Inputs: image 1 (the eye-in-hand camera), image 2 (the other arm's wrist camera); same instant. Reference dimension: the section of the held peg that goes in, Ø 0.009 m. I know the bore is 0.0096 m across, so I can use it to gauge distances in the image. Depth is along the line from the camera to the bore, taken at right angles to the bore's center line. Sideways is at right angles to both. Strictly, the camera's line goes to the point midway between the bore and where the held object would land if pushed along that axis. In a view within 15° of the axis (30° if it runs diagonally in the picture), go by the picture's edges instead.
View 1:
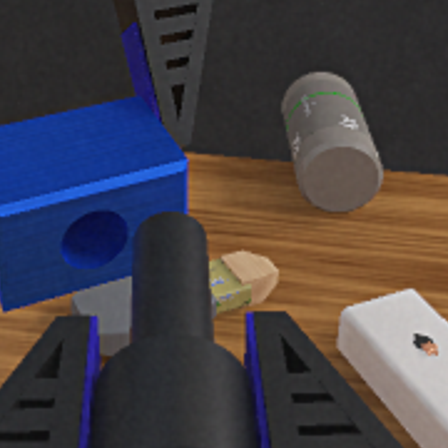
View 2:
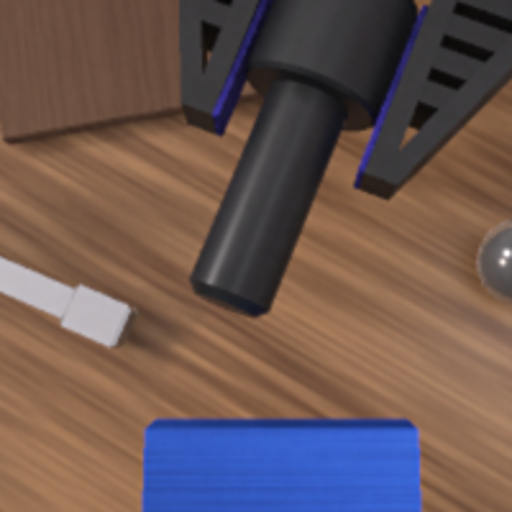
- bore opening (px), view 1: (95, 240)
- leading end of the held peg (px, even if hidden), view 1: (170, 235)
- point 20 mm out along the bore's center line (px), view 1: (148, 343)
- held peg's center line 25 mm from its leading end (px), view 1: (173, 398)
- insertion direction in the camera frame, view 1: [-0.38, -0.41, 0.83]
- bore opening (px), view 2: (285, 420)
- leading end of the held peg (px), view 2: (224, 305)
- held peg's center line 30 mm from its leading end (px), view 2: (329, 50)
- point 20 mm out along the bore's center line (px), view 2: (285, 238)
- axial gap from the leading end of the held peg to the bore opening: 11.4 mm
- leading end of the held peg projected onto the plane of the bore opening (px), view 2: (223, 418)
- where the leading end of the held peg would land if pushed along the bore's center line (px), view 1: (137, 184)
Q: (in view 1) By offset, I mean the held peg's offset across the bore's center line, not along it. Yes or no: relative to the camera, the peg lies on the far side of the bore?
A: No
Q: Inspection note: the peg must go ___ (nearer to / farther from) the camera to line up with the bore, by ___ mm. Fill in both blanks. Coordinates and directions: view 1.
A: Farther from, 4.5 mm
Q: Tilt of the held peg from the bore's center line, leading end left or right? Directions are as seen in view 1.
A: right
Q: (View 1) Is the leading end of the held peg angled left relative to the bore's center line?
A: no
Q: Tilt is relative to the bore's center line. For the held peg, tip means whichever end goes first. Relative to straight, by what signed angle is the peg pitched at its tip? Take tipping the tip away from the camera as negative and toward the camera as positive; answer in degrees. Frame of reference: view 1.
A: -9°
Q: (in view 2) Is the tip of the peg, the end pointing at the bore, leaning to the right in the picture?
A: No
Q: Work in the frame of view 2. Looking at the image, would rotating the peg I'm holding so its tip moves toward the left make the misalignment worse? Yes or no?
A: Yes
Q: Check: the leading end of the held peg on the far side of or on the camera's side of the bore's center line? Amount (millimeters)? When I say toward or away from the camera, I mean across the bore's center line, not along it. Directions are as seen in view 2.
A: camera's side, 7.1 mm
